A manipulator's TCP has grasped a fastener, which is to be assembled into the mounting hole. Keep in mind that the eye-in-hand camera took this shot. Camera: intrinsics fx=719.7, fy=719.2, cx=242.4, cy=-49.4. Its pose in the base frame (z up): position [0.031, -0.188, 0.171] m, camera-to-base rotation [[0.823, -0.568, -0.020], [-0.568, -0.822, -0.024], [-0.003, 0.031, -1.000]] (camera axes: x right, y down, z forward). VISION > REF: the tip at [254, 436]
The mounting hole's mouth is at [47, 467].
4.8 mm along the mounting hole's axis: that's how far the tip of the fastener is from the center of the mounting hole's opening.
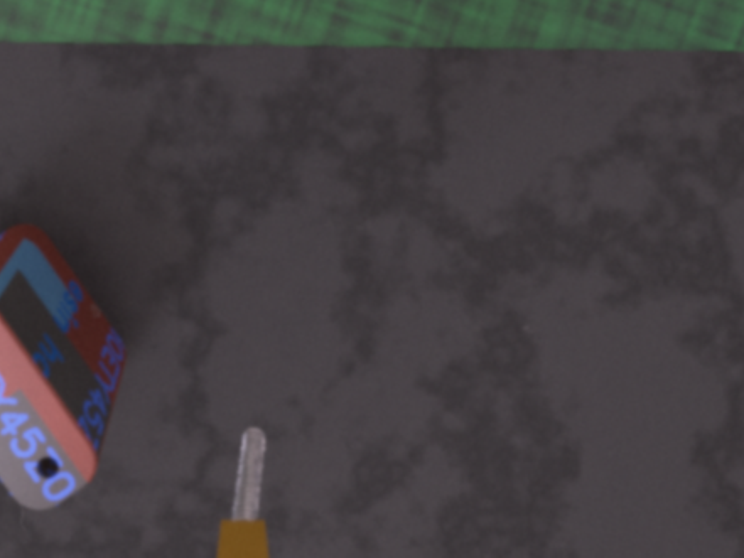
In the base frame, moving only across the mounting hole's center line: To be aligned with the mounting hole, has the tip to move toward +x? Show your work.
Move to the right ≈ -37.6 mm, along [0.71, -0.71, 0.00]
Move away from the viewer ≈ 16.7 mm, along [-0.71, -0.71, 0.00]
x: -37.6 × 0.71 + 16.7 × -0.71 = -38.6 mm
=> No
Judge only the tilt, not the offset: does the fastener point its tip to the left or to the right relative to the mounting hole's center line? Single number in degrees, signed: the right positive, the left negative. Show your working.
Tip at [254, 436]
10 mm back along its center line: [249, 477]
If it were straight, that would be at [255, 477]
The difference has a component of 5.5 px to the left
At about 5.79 px/mm, that's 5.5 / 5.79 = 0.9 mm
Its back end leans asin(0.9 / 10) = 5° that way, so its tip points to the right
=> 5
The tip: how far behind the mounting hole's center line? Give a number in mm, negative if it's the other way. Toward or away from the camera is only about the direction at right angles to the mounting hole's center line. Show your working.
Tip at [254, 436], mounting hole at [47, 467]
Gap along the axis ≈ 4.8 mm
Pushed straight in, it lands at [254, 419]
Its miss has a component of 84.3 px toward the viewer
Scale that way ≈ 5.05 px/mm
Offset = 84.3 / 5.05 = 16.7 mm
=> -16.7
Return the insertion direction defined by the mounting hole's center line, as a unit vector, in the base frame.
[0.00, 0.00, -1.00]
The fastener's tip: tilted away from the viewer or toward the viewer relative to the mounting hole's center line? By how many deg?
Toward, 1 degree
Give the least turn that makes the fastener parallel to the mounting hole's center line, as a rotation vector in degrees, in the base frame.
[3, 5, 0]
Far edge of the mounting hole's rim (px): [45, 478]
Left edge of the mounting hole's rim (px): [36, 465]
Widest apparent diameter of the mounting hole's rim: 23 px
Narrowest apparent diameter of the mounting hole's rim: 22 px
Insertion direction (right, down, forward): [0.00, -0.03, 1.00]
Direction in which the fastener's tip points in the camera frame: [0.10, -0.03, 0.99]
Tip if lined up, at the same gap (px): [40, 486]
